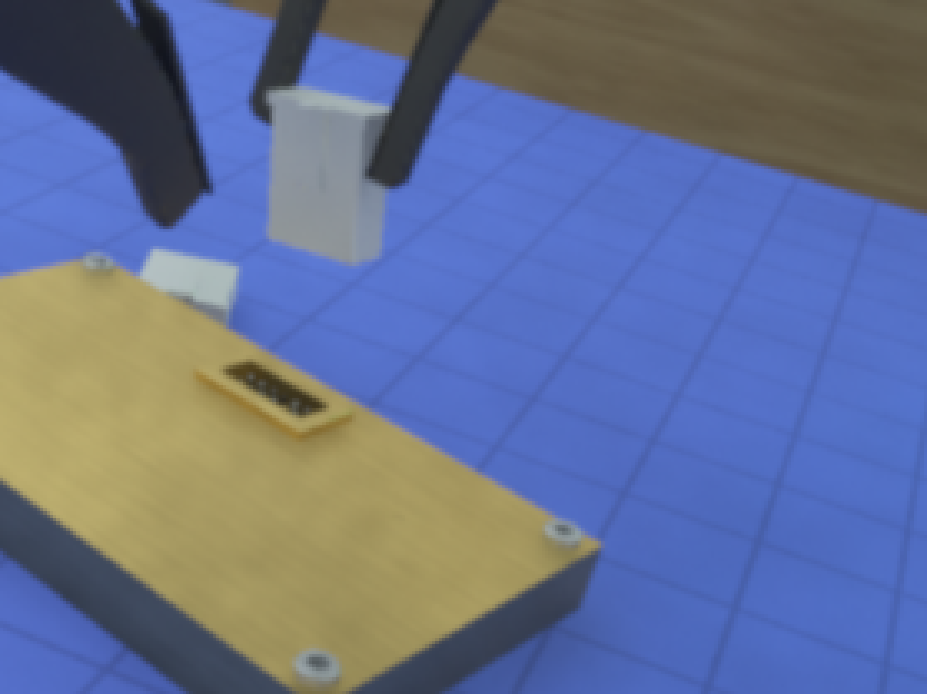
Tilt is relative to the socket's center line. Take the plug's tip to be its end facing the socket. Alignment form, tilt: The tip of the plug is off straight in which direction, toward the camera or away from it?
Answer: The tip is off straight by 4.3° toward the camera.
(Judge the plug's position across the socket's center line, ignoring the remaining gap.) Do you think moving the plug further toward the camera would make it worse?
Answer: No
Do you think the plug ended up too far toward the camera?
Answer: No
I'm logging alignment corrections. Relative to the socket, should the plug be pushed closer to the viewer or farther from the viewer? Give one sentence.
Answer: It should be pushed closer to the viewer.
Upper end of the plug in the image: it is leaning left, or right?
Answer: left
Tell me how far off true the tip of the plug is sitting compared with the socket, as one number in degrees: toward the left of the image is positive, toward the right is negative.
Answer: -6.8°
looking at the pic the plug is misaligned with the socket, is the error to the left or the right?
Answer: to the right
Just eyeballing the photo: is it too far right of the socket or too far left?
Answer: It's too far right.
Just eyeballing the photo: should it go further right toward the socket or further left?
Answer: It should go further left.
